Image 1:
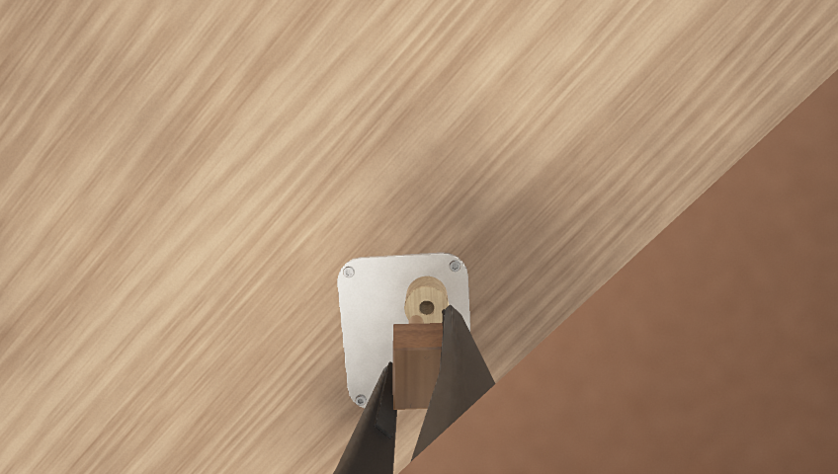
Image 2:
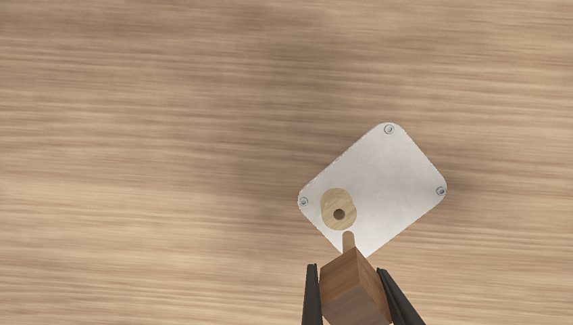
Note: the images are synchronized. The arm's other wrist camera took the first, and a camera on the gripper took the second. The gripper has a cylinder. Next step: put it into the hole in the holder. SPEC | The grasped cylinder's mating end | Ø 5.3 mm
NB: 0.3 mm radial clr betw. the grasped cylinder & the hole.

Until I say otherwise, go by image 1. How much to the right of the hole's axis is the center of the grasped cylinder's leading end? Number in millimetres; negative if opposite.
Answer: -4
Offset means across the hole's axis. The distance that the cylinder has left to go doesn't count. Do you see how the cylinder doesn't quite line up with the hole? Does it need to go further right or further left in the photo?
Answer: It needs to go further right.
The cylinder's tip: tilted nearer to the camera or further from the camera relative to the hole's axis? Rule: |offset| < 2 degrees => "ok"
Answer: further
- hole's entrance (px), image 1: (426, 307)
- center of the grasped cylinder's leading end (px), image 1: (416, 322)
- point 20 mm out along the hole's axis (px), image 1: (426, 327)
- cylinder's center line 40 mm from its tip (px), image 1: (423, 367)
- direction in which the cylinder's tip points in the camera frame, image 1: [-0.09, -0.09, 0.99]
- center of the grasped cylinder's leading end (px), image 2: (348, 235)
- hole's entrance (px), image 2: (339, 214)
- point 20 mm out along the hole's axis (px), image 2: (344, 234)
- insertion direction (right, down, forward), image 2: [0.03, -0.25, 0.97]
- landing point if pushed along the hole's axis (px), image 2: (343, 220)
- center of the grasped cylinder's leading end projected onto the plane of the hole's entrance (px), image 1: (417, 307)
